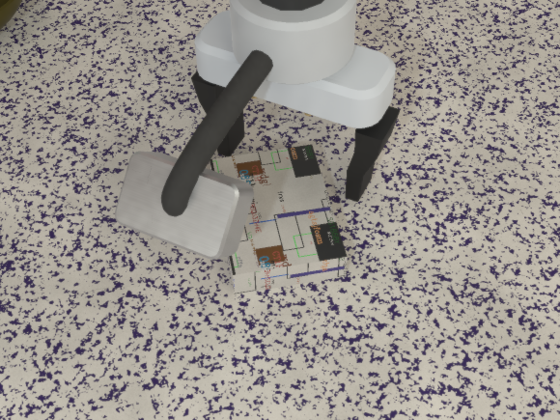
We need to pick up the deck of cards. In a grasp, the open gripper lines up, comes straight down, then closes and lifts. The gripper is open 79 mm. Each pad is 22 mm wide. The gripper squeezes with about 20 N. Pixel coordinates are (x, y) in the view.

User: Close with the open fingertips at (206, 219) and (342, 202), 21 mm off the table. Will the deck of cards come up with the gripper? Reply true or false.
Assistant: false
